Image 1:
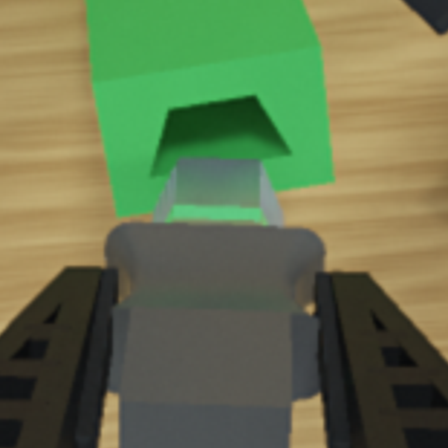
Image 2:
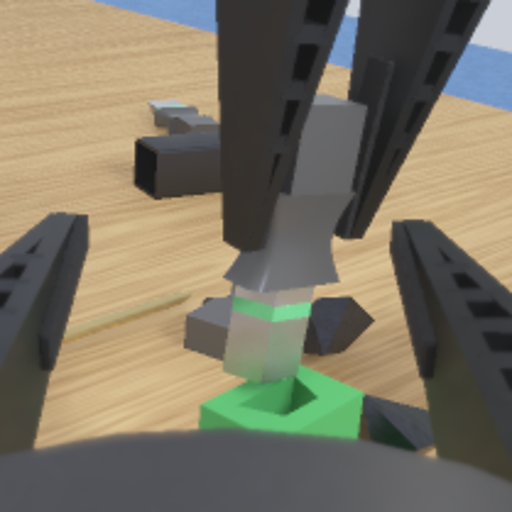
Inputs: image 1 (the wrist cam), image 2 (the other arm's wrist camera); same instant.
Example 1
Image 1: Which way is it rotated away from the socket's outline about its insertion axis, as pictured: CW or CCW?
CW

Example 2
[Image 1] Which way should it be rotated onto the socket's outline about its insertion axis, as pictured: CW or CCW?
CCW

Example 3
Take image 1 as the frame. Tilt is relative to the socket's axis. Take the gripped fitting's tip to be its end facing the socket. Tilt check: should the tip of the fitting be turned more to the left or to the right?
left

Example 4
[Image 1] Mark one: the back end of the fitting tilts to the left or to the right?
left

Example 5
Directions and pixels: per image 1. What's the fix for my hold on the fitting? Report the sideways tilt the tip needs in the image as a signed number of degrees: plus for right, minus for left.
-7.1°

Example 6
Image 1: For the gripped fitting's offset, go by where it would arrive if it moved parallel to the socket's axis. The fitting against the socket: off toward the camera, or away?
away
